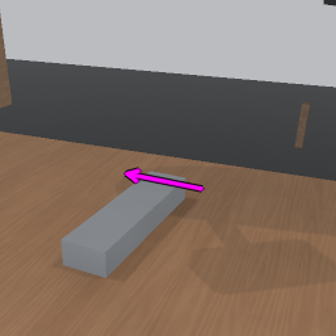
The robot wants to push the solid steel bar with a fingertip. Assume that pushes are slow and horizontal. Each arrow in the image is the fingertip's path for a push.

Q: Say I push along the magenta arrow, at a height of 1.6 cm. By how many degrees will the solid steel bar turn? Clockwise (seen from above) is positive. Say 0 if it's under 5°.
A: -36
